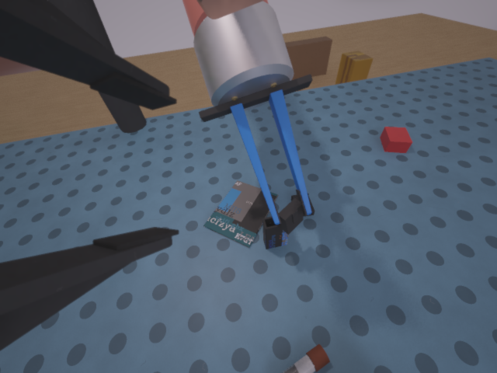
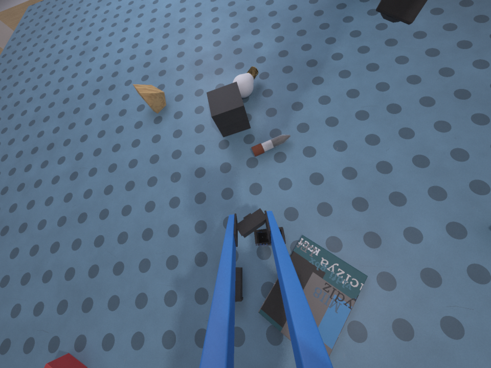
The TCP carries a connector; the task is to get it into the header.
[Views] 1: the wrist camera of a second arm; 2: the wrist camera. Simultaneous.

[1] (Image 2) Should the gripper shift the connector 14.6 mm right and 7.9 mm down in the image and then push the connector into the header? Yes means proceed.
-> No. Tilt the connector's back end 9° left, pivoting on its leading end. Twist it 29° clockwise, as seen from its back end. Then make that move, and guide it straight in.
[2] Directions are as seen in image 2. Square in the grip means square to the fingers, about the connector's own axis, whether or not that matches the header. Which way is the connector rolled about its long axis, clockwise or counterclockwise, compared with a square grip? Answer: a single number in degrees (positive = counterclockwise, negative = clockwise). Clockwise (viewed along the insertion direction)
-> +29
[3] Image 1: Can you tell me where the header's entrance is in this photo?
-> [276, 221]
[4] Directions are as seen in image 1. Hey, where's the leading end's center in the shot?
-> [292, 224]
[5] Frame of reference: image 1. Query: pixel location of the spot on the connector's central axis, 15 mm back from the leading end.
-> [291, 217]
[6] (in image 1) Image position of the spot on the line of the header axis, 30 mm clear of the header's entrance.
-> [276, 202]
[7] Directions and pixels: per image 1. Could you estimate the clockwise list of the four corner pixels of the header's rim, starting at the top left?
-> [264, 219], [285, 215], [287, 222], [266, 227]
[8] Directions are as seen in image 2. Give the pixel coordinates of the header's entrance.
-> [269, 236]
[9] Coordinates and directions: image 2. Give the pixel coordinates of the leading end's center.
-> [251, 226]
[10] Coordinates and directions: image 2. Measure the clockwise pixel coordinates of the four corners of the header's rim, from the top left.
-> [256, 232], [281, 229], [282, 240], [257, 243]
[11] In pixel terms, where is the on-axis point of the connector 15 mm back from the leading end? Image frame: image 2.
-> [251, 224]
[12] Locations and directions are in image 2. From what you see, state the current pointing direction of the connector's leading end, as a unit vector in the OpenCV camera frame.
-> [0.04, 0.37, 0.93]
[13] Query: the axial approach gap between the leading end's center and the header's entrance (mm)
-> 1.9
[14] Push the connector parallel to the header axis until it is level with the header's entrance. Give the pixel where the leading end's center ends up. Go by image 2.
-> [252, 227]
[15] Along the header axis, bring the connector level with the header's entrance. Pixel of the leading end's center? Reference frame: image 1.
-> [292, 225]
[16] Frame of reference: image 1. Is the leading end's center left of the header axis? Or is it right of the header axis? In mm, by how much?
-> 16.3 mm right
